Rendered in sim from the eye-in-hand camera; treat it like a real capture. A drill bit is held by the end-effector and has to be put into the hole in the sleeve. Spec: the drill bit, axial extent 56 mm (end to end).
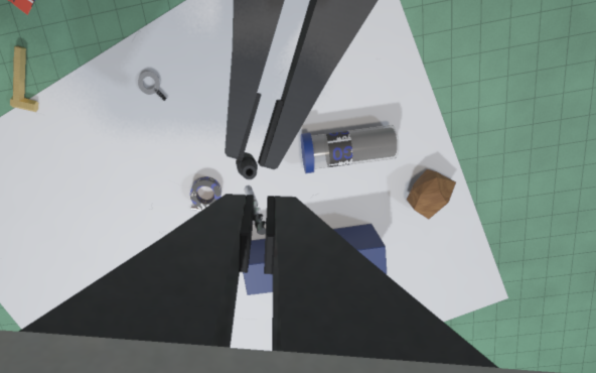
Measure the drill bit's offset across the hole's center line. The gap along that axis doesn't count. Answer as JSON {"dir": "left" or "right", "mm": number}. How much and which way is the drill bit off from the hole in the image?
{"dir": "left", "mm": 2}
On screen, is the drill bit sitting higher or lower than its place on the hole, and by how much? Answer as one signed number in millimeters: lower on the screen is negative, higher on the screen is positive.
-3 mm
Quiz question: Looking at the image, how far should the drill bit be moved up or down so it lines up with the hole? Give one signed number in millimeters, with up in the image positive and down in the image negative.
+3 mm
